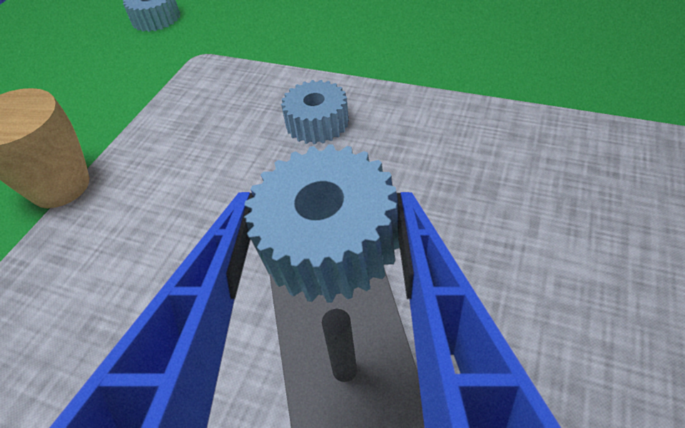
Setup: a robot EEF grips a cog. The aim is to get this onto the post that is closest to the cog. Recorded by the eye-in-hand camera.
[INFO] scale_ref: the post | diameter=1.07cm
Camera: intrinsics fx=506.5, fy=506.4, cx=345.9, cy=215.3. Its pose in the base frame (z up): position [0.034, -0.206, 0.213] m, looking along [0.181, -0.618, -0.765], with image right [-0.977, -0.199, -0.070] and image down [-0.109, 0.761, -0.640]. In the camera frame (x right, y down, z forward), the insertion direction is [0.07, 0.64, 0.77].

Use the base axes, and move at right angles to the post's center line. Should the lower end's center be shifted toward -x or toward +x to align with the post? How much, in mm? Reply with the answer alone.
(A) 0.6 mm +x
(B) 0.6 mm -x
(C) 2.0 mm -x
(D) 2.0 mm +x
D

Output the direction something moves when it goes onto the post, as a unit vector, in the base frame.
[0.00, 0.00, -1.00]

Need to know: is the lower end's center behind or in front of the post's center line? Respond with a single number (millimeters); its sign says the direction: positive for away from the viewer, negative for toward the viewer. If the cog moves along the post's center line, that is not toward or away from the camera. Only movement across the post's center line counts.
1.4

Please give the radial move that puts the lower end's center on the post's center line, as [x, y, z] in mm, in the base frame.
[2.0, 2.2, 0.0]

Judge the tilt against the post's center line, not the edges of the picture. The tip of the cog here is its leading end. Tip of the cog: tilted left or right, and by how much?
Right by 5°

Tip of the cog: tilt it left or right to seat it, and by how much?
Left by 5°

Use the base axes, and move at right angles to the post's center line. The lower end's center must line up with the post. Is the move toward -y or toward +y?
+y

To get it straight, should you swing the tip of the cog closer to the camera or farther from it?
closer

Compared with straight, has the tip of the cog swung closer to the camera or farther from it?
farther
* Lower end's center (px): (330, 240)
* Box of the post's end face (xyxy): [321, 308, 350, 334]
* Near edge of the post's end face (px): (338, 334)
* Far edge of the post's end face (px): (334, 308)
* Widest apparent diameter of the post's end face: 29 px
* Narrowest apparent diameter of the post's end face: 26 px
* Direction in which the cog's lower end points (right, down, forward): [0.14, 0.60, 0.79]
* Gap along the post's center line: 46.7 mm
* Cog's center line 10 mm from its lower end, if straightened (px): (327, 218)
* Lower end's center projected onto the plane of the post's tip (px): (342, 316)
